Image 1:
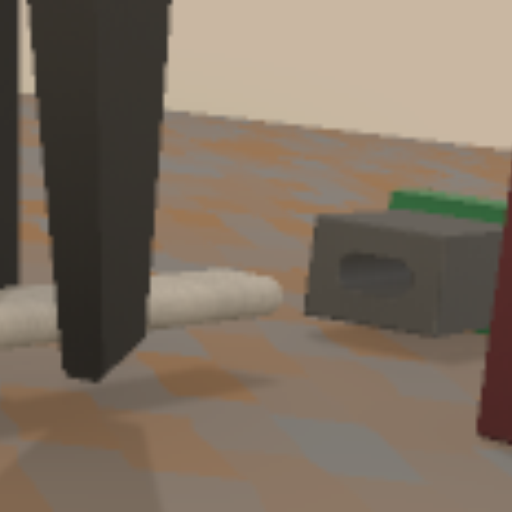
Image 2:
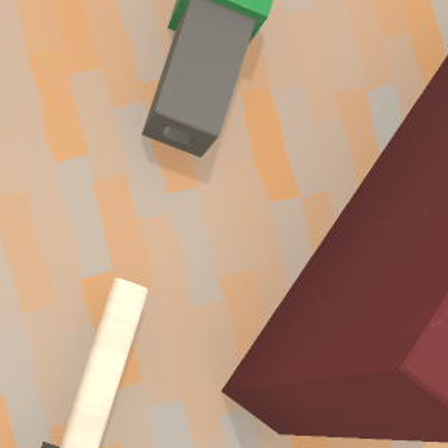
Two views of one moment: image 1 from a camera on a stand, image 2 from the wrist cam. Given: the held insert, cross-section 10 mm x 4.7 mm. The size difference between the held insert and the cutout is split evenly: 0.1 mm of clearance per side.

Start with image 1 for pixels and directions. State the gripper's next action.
It's lined up and straight, so push it straight in.
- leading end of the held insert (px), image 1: (243, 292)
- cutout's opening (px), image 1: (374, 275)
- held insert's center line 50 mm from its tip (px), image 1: (55, 312)
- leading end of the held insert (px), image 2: (131, 285)
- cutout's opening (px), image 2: (178, 136)
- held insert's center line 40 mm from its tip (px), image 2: (86, 424)
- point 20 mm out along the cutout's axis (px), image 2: (157, 202)
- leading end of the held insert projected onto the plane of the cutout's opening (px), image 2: (178, 136)
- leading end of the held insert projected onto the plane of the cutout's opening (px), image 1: (373, 276)
